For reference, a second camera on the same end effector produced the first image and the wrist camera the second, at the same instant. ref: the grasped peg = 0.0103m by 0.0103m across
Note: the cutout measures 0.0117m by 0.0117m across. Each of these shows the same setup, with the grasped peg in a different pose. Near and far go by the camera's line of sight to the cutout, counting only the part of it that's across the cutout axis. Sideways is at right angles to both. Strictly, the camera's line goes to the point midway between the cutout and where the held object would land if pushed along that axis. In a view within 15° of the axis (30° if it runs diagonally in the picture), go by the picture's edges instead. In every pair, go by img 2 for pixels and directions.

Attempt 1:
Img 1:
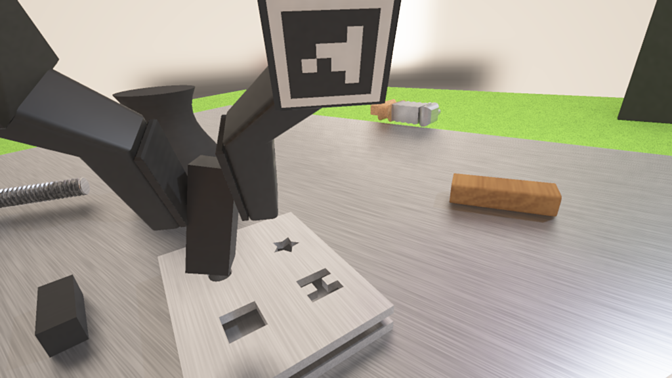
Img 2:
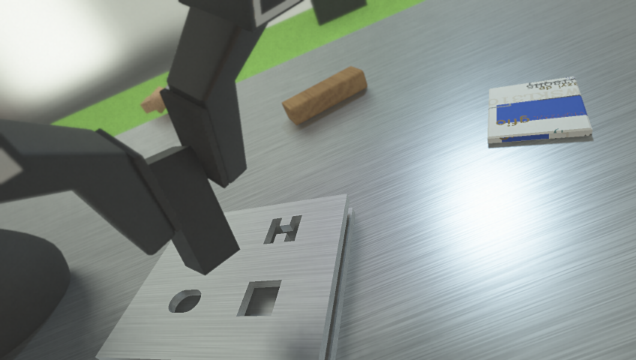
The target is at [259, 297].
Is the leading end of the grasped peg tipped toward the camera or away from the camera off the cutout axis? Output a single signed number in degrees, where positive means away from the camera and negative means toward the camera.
-10
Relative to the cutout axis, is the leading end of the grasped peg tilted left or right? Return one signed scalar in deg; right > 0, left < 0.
-11
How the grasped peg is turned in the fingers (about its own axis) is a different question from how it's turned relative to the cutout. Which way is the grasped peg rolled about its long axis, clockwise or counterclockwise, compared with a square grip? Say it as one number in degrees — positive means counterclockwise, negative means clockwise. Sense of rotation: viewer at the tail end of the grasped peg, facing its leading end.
1
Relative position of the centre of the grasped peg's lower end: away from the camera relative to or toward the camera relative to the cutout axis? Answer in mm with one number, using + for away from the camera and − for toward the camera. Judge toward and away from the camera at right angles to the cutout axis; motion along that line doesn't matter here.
-3.1
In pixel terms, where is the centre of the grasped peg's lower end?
[212, 257]

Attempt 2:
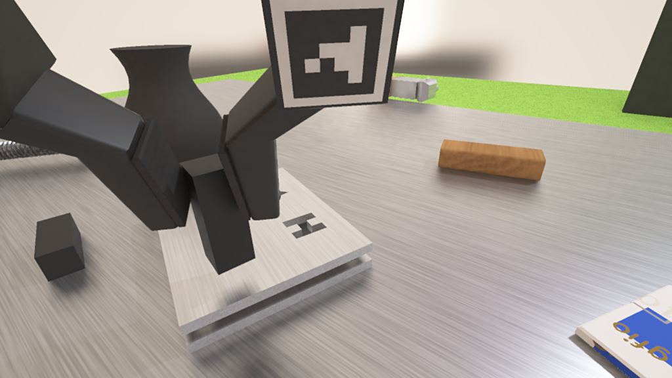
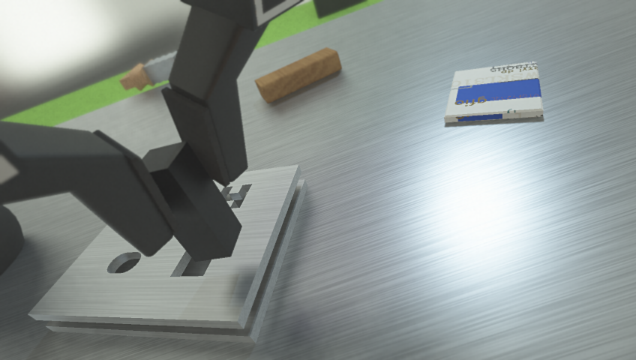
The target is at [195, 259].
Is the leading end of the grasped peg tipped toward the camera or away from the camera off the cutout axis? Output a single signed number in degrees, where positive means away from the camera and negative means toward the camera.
0
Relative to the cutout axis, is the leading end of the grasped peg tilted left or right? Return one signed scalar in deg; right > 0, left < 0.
0
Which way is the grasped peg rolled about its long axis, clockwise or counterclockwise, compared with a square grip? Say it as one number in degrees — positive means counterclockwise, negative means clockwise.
31
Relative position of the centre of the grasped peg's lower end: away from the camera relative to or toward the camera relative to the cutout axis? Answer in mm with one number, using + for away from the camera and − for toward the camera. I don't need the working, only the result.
-12.4
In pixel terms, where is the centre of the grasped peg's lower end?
[219, 243]

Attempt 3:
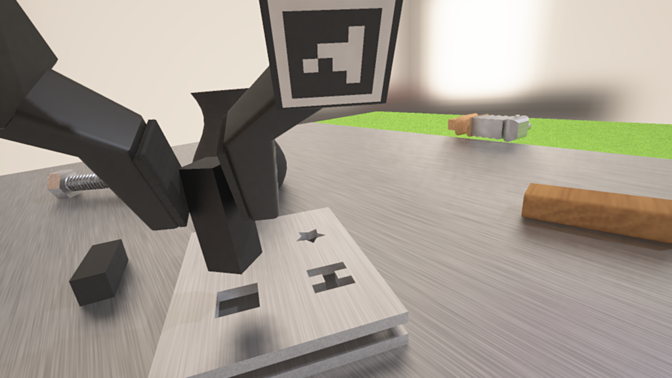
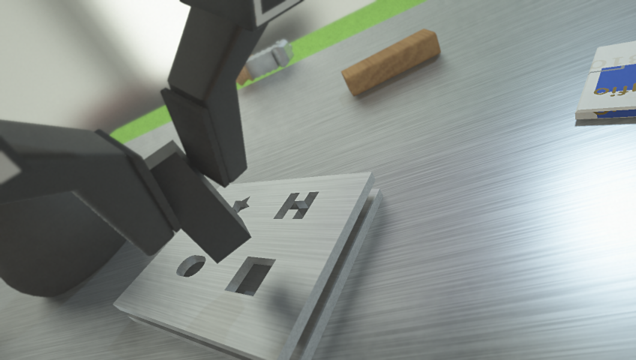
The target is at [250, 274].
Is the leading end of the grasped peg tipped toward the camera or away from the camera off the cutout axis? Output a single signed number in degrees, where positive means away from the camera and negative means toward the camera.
1
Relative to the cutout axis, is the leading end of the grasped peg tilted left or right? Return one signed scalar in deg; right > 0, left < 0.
3
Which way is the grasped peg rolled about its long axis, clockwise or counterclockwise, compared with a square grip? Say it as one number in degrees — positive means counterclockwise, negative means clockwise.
-25
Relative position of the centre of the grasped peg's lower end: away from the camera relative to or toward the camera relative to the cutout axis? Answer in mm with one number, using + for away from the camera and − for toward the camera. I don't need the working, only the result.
0.3
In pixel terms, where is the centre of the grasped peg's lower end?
[230, 240]

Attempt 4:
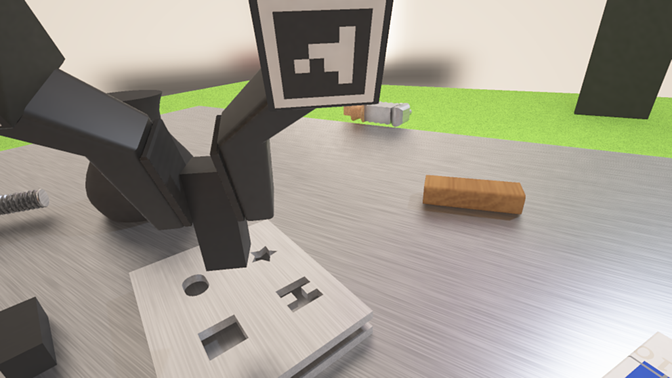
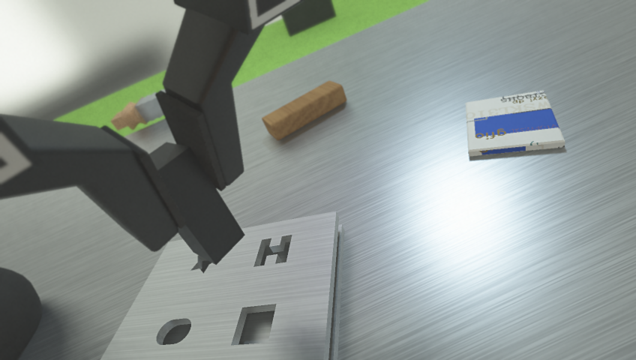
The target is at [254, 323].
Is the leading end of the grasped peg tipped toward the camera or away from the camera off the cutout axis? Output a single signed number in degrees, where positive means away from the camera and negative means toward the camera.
1
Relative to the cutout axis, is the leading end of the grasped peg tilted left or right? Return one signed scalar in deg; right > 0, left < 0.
-2
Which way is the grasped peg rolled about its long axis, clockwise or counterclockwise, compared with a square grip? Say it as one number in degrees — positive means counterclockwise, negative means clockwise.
0
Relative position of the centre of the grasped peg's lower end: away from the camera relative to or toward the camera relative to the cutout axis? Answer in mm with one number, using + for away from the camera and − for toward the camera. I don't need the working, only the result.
4.3
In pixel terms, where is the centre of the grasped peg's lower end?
[219, 243]

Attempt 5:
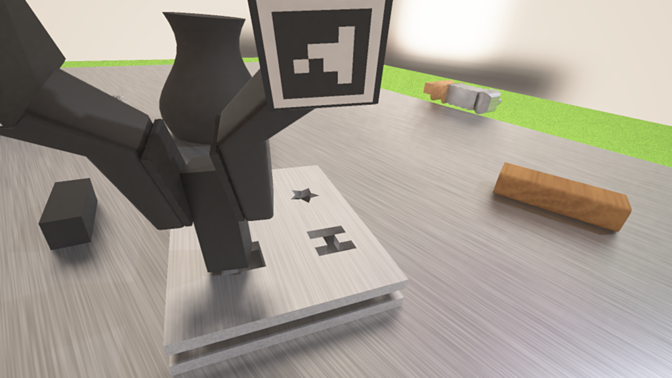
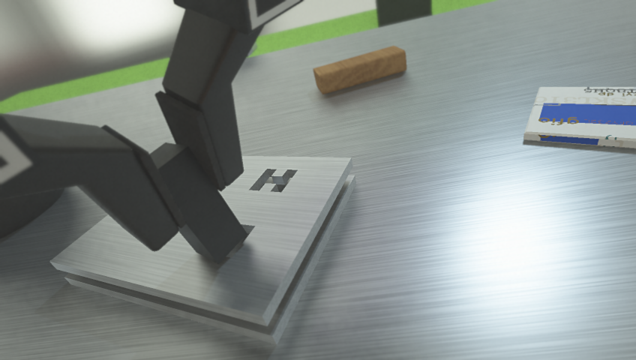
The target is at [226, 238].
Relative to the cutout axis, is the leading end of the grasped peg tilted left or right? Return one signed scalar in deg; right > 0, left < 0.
8
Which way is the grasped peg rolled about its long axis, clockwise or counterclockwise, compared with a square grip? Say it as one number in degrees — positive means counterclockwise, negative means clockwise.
0
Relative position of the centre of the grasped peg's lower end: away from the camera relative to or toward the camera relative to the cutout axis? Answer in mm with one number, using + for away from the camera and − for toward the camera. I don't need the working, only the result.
-2.3
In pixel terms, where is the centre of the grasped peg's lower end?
[221, 243]
